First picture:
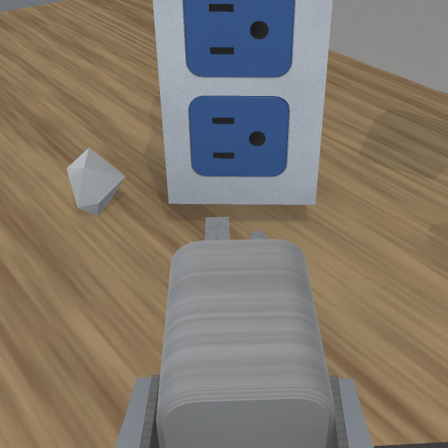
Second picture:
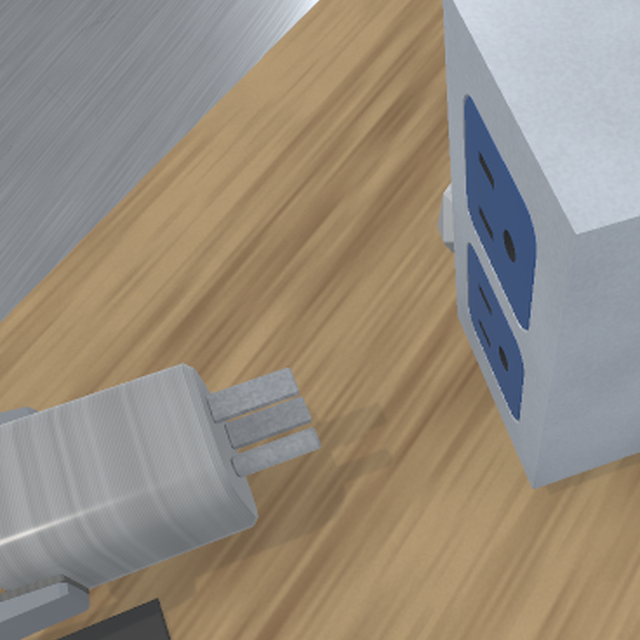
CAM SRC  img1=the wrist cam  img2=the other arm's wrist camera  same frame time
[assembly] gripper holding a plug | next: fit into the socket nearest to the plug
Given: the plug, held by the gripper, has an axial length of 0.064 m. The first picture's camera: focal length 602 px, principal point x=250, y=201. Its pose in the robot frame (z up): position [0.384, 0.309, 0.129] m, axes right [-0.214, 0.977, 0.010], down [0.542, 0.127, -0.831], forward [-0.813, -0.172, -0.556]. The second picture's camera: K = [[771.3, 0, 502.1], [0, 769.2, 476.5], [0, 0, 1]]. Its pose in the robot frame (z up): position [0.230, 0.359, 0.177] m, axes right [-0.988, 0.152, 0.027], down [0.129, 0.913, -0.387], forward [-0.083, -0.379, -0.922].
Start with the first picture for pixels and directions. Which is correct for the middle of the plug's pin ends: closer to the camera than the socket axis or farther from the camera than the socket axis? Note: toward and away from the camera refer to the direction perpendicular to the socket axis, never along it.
farther

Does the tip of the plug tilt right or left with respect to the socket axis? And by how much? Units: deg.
2.7 degrees left

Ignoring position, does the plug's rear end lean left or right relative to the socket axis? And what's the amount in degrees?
2.7 degrees right

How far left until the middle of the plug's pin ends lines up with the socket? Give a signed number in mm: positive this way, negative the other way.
0.0
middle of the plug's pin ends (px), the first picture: x=236, y=236
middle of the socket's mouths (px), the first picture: x=239, y=138
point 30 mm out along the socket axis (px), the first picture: x=237, y=188
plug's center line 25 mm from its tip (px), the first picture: x=239, y=299
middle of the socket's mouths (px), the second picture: x=493, y=336
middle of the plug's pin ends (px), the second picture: x=309, y=414
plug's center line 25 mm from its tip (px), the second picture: x=193, y=455
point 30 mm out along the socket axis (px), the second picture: x=357, y=378
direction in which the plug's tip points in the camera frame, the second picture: [0.91, -0.36, 0.18]
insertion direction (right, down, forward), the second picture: [0.93, -0.32, 0.16]
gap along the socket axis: 42.1 mm
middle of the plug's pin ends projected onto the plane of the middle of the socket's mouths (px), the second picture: x=492, y=356
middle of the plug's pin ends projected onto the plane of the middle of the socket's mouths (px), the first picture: x=238, y=160

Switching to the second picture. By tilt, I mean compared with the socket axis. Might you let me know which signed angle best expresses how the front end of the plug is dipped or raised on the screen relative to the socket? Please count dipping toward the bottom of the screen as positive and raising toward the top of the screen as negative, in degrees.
-2.2°

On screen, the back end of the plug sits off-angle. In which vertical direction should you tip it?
Up
